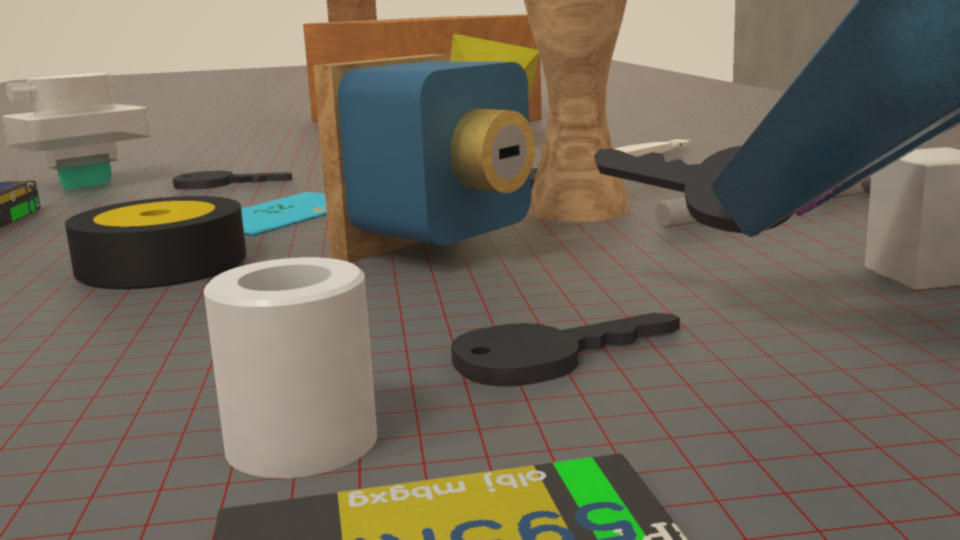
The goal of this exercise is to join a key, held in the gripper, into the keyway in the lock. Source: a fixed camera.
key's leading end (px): x=597, y=156
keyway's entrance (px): x=509, y=152
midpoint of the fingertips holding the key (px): x=759, y=201
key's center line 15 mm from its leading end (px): x=651, y=168
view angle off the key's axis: 58 deg
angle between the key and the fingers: 48 deg
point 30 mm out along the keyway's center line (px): x=605, y=160
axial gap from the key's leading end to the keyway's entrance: 29.0 mm
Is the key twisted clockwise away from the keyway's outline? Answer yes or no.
No
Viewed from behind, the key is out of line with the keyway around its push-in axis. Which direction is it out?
Counterclockwise
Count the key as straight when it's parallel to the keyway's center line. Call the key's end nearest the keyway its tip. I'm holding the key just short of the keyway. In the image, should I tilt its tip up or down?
Down
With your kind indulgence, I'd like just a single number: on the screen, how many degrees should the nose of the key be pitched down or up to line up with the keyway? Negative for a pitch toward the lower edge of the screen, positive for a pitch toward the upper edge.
-6°
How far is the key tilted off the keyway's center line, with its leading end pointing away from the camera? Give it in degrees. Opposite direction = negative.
-2
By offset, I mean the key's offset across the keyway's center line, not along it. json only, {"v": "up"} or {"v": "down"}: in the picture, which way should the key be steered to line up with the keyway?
{"v": "down"}
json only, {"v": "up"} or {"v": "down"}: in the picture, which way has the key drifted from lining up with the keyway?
{"v": "up"}
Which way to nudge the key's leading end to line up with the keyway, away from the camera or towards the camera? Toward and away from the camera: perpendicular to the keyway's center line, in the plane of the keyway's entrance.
away
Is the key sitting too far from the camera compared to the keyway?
No
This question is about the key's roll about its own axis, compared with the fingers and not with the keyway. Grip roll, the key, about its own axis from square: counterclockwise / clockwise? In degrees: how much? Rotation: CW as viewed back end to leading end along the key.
29 deg counterclockwise
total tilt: 6 deg
